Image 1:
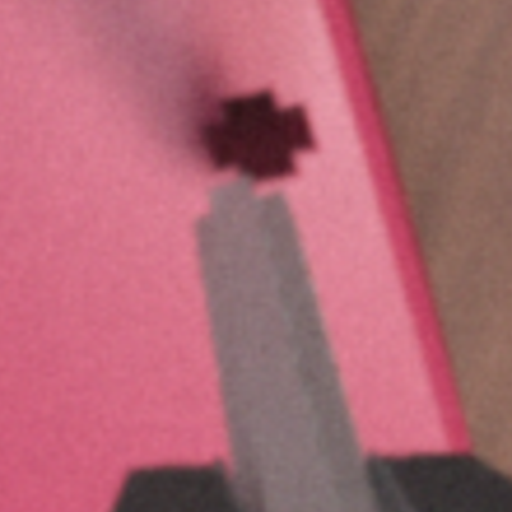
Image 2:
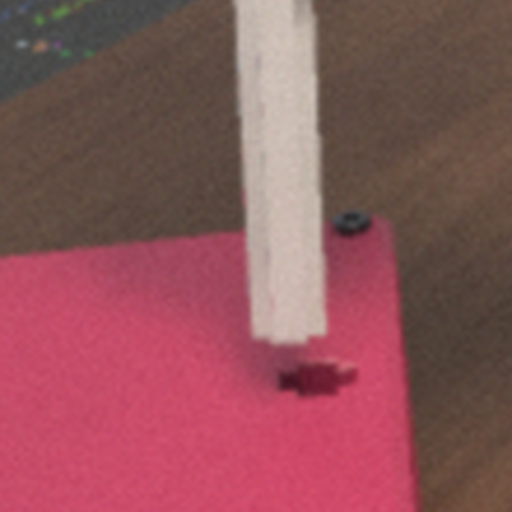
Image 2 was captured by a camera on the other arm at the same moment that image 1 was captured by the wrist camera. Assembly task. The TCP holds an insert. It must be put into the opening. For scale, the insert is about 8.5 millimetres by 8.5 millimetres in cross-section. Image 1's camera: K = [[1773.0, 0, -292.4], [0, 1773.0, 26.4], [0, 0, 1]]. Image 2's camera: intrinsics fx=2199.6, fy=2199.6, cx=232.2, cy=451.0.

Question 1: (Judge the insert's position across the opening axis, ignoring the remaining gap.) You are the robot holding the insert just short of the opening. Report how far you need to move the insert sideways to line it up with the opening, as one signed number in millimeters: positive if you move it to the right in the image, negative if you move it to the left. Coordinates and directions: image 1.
+1.9 mm

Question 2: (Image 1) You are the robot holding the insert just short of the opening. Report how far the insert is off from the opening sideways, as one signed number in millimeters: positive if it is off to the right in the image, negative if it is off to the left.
-1.9 mm

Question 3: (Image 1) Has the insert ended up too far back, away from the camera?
Yes

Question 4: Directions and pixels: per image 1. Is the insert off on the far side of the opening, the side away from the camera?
Yes

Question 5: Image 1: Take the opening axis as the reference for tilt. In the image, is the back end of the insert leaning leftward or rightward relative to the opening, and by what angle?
Rightward, 3.3°

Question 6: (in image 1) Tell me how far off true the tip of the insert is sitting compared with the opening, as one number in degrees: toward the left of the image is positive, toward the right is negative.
3.3°

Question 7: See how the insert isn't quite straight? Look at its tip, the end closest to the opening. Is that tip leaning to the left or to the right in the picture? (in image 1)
Left

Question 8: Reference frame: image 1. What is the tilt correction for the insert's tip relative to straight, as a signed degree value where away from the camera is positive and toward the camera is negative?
-6.8°

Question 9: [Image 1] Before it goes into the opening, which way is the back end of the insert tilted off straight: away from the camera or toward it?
The back end is tilted 6.8° toward the camera.
